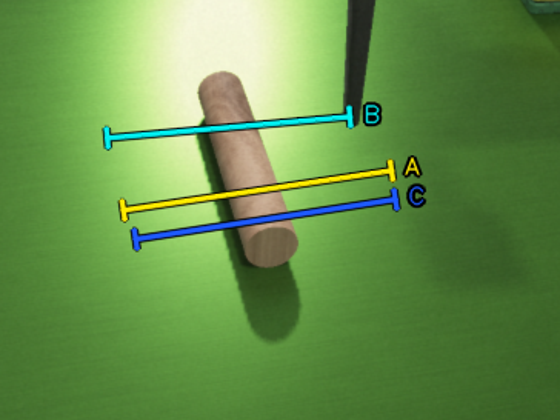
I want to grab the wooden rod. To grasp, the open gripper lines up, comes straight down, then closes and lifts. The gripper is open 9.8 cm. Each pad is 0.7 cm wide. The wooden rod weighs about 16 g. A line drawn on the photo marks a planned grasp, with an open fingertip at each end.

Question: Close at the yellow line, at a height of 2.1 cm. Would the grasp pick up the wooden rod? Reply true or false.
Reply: false
